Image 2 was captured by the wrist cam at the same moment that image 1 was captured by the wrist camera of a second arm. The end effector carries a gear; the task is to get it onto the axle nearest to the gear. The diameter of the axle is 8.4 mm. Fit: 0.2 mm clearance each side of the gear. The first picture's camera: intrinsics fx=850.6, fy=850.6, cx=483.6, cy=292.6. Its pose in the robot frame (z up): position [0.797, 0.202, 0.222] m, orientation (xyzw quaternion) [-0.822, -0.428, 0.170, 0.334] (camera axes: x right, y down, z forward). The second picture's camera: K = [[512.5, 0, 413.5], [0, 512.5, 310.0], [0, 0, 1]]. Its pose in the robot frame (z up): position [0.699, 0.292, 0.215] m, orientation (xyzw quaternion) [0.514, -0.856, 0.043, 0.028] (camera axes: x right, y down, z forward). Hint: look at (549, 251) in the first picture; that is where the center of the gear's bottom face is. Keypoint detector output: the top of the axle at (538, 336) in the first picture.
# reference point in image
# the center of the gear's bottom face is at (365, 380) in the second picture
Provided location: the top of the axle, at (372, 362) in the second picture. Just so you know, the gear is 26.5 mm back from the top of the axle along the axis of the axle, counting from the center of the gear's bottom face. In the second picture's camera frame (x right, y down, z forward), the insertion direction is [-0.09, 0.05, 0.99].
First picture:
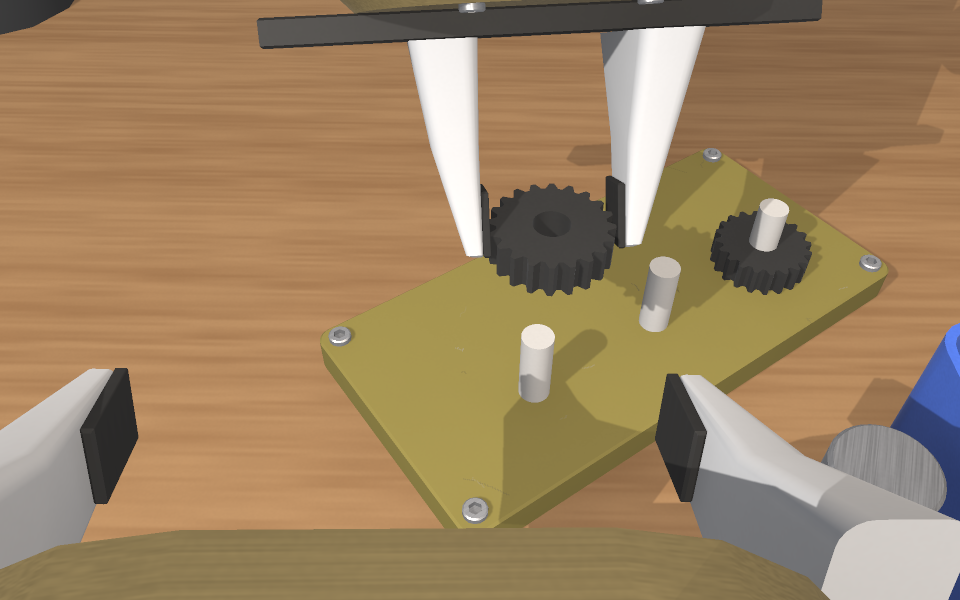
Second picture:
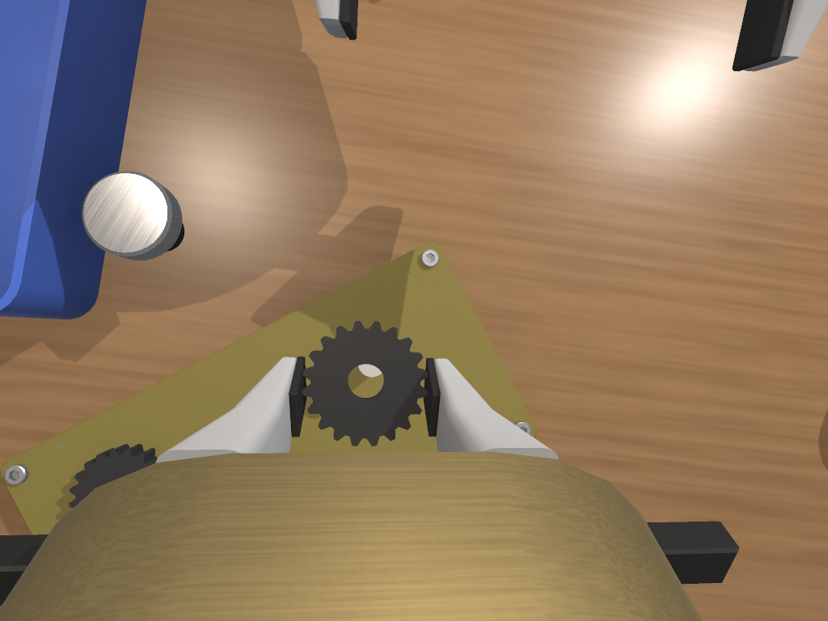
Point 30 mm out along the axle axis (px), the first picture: (544, 248)
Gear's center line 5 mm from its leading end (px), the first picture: (550, 235)
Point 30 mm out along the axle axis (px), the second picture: (373, 369)
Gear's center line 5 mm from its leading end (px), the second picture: (365, 381)
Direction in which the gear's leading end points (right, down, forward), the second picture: [-0.09, 0.05, 0.99]
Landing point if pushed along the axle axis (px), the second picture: (366, 372)
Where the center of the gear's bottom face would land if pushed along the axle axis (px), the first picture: (543, 327)
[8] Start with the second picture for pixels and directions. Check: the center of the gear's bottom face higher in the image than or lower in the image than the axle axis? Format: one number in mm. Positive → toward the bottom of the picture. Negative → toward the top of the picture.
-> 3
